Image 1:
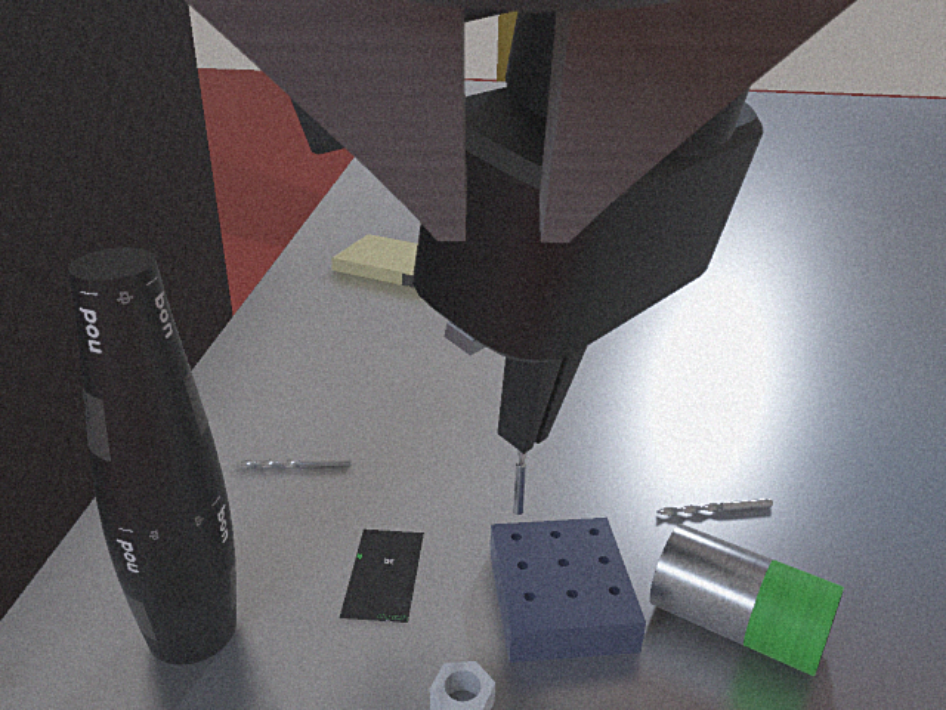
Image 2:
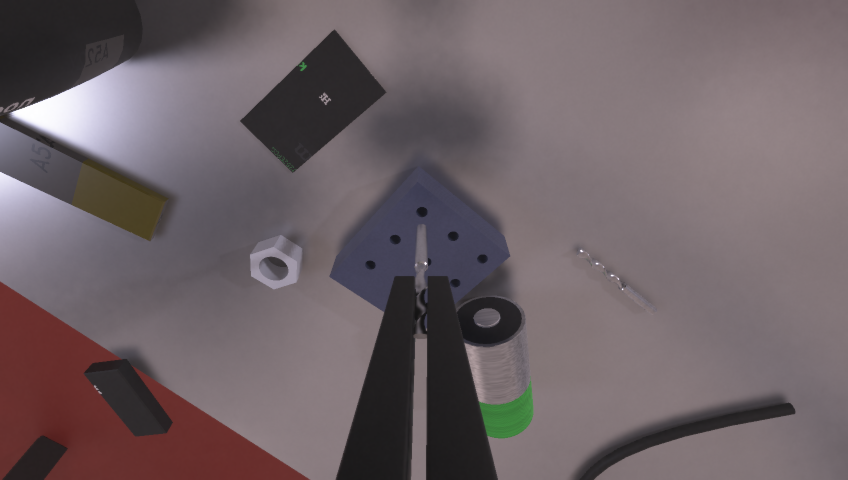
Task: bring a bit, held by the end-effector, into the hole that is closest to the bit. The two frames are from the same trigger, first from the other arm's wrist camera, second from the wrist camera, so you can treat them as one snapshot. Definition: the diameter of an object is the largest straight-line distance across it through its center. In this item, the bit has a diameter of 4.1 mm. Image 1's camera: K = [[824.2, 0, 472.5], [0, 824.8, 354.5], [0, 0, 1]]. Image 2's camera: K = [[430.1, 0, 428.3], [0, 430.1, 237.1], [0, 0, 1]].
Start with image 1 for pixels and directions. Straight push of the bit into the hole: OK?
Yes. It's lined up and straight, so slide it straight in.
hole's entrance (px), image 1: (516, 536)
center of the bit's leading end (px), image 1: (517, 512)
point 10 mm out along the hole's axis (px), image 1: (517, 517)
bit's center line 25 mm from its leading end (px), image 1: (521, 461)
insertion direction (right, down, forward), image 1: [-0.02, 0.87, 0.50]
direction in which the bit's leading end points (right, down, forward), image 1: [-0.03, 0.87, 0.49]
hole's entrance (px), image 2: (421, 212)
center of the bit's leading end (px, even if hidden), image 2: (421, 228)
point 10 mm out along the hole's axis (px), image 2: (421, 225)
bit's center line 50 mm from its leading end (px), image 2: (420, 326)
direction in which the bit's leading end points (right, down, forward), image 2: [-0.01, -0.51, 0.86]
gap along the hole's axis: 12.6 mm
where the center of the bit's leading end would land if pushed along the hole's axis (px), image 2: (422, 212)
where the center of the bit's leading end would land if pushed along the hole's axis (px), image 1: (516, 536)
